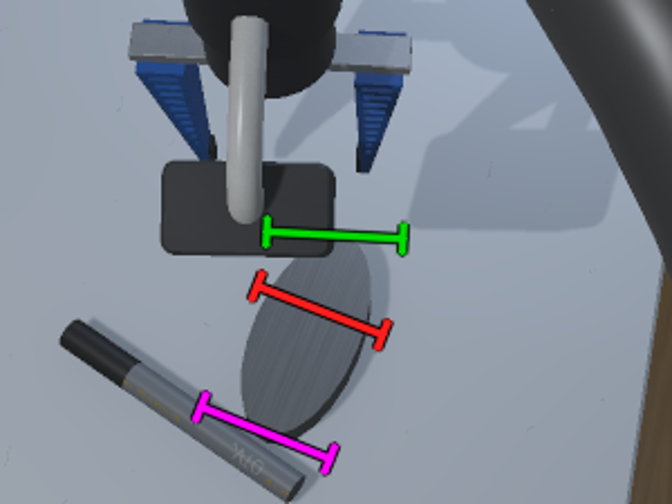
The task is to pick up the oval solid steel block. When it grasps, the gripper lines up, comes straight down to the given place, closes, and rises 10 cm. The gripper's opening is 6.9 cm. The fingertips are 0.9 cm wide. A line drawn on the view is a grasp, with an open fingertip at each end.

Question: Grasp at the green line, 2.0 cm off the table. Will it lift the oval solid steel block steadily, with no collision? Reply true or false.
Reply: false
